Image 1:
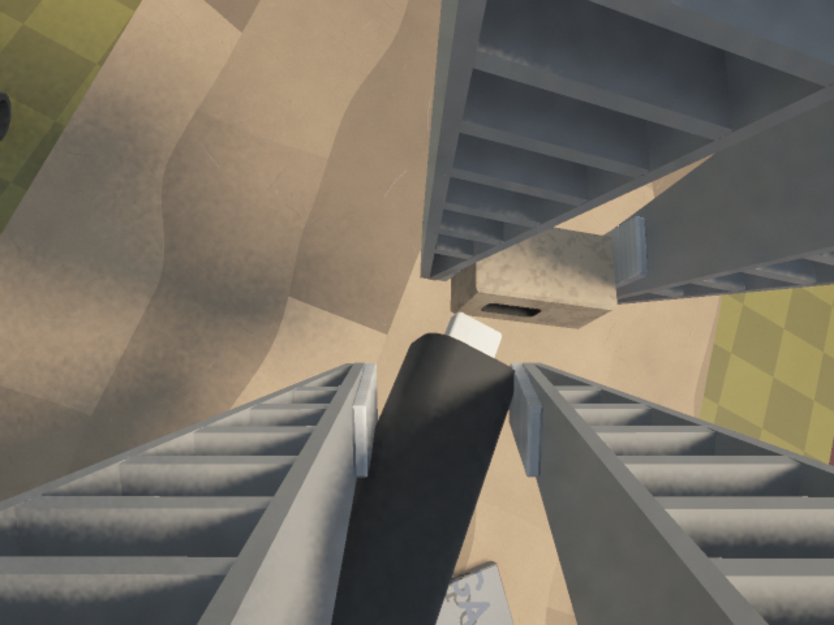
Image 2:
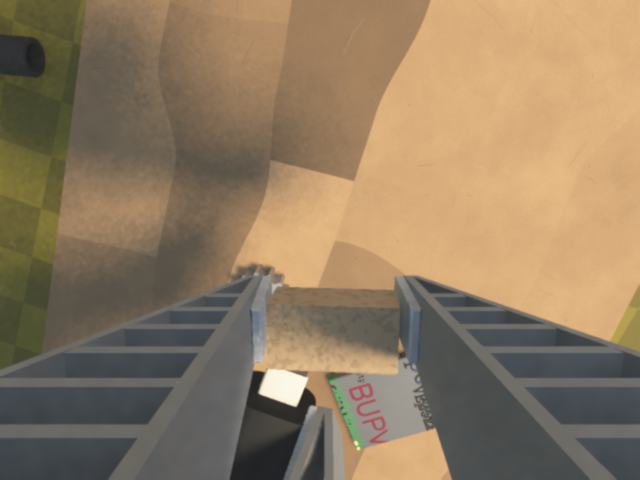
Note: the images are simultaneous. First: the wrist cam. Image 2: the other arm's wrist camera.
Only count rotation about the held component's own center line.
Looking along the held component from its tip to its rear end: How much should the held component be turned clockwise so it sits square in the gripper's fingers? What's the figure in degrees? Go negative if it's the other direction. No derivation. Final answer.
+21.8
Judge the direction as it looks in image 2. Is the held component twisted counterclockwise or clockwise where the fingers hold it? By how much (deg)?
Counterclockwise, 21.8°
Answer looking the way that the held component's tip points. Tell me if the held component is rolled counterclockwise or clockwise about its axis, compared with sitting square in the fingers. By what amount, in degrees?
Clockwise, 21.8°
